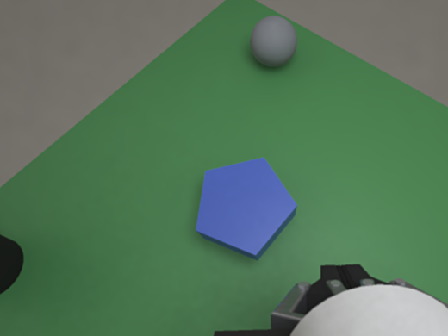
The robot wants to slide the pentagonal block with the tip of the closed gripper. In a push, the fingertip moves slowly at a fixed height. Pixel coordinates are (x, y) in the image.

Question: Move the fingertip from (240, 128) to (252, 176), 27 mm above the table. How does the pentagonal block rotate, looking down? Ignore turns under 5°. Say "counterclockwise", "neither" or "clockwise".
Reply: clockwise
